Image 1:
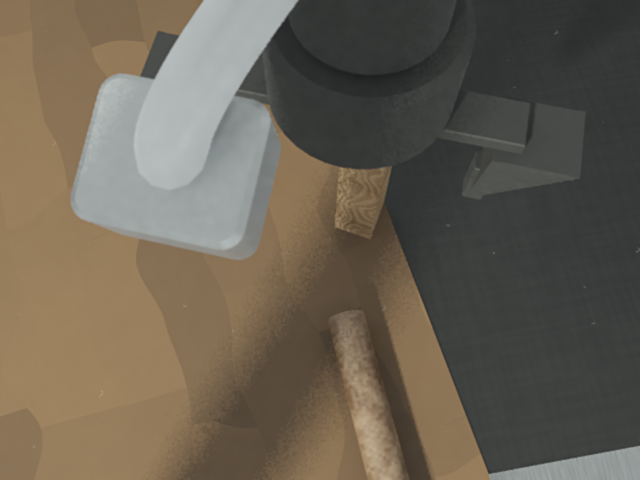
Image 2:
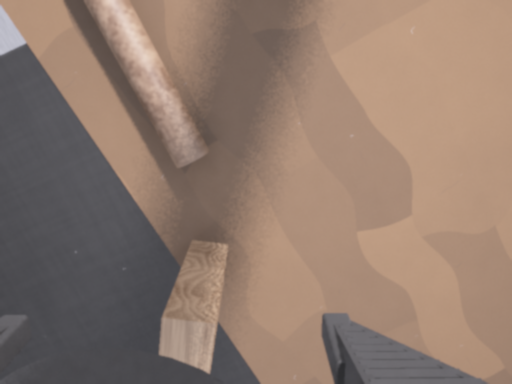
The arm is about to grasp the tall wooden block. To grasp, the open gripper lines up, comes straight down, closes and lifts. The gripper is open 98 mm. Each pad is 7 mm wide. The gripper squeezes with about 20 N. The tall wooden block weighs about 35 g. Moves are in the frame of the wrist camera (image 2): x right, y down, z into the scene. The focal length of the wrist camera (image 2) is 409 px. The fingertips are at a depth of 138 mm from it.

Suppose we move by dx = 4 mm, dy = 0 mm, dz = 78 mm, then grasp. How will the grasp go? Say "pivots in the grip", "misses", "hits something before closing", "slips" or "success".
success

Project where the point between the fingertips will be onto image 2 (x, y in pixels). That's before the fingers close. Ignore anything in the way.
(212, 277)

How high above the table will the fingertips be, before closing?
53 mm
